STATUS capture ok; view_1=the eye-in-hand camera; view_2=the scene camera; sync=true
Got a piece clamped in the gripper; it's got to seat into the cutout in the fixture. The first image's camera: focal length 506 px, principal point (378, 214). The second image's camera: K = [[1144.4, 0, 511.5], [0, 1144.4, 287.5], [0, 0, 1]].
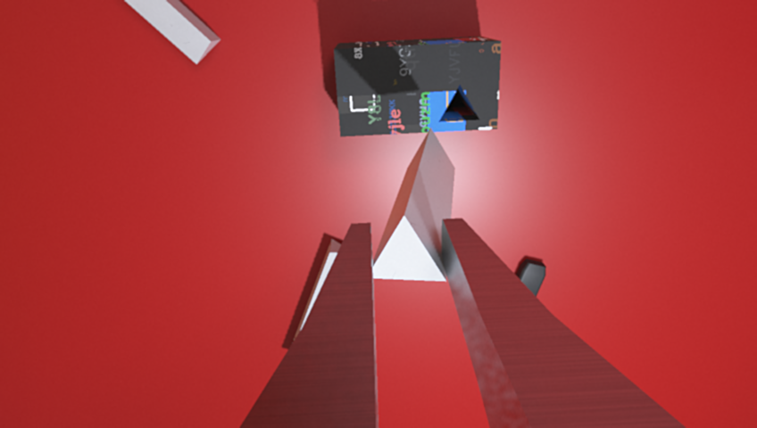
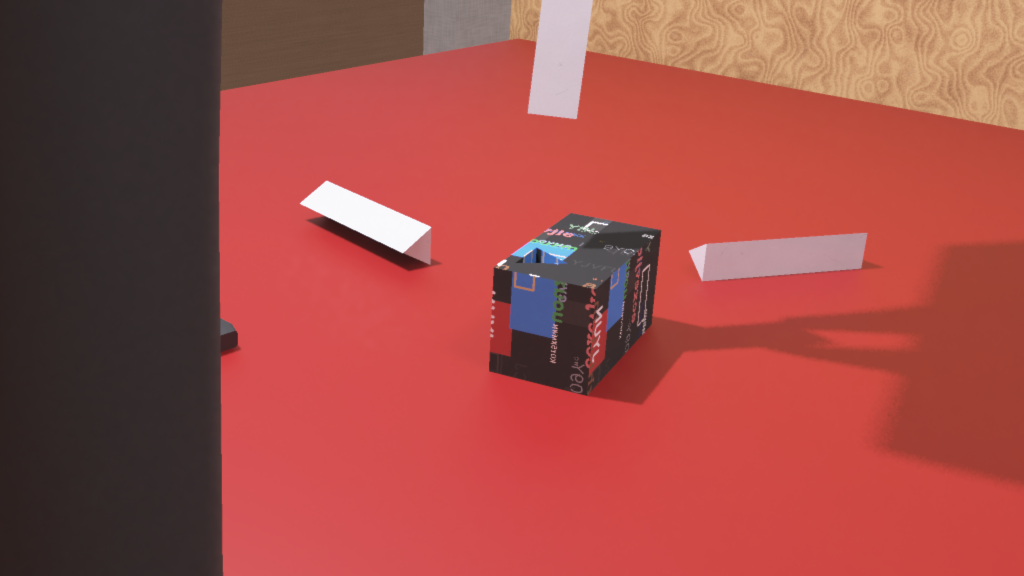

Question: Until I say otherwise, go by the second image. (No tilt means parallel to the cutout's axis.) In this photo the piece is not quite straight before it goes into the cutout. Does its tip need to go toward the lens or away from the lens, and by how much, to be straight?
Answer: Away from the lens, 10°

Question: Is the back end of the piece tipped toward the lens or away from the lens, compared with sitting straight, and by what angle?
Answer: Away from the lens, 10°

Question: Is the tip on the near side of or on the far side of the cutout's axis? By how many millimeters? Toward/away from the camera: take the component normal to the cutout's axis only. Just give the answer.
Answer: 23.7 mm to the far side

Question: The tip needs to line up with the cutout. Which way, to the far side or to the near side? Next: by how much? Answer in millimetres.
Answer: 23.7 mm to the near side

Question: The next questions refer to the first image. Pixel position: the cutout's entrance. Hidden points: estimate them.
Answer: (459, 108)

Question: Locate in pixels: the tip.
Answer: (430, 154)

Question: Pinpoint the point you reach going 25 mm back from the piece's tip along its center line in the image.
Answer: (426, 172)

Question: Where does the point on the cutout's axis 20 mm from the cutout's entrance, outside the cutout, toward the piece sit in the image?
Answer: (466, 116)

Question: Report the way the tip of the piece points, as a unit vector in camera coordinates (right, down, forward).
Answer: [0.16, -0.38, 0.91]

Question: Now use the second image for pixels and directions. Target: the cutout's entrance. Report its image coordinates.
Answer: (539, 257)

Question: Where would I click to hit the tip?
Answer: (550, 115)

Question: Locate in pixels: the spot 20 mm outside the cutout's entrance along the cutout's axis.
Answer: (542, 213)

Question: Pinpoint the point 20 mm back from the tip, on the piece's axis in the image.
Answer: (556, 67)

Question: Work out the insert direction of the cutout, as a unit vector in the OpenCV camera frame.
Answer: [-0.05, 0.93, 0.37]

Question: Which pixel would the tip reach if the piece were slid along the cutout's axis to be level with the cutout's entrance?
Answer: (542, 239)

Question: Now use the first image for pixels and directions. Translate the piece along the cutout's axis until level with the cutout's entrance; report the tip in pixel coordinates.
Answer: (418, 126)

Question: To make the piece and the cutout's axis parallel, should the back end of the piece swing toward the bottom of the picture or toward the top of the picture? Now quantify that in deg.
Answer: 1° up

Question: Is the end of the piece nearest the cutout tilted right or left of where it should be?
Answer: right

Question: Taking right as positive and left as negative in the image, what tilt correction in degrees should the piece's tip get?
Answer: -11°
